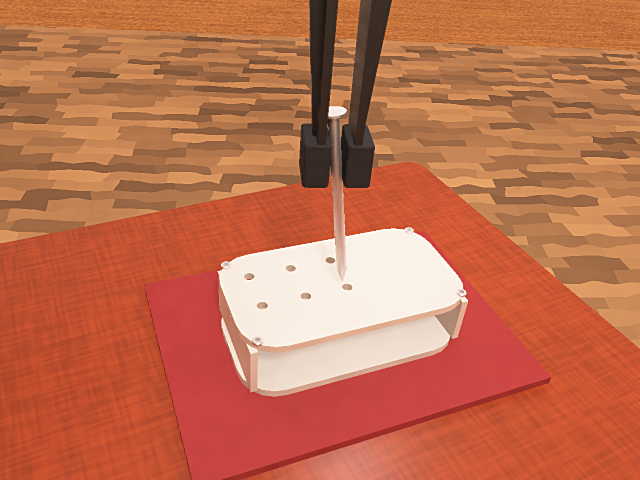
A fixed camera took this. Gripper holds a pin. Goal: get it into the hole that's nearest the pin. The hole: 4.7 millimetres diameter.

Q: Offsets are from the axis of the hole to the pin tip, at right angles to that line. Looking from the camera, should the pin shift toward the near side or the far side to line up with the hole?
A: Far side
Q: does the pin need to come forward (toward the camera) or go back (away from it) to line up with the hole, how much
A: back, 2 mm
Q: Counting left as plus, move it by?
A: -2 mm
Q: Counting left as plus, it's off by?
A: 2 mm
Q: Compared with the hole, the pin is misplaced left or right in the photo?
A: Left
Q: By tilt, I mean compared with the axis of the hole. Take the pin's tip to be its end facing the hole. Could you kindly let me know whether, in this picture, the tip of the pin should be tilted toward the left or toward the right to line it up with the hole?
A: The tip should be tilted toward the left.
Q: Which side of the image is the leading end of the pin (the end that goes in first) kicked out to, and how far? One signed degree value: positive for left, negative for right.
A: -8°
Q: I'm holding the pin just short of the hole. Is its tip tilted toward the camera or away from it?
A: Toward the camera.
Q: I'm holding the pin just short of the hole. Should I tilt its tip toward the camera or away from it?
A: Away from the camera.
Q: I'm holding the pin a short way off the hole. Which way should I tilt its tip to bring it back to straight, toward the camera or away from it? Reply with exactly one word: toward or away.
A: away
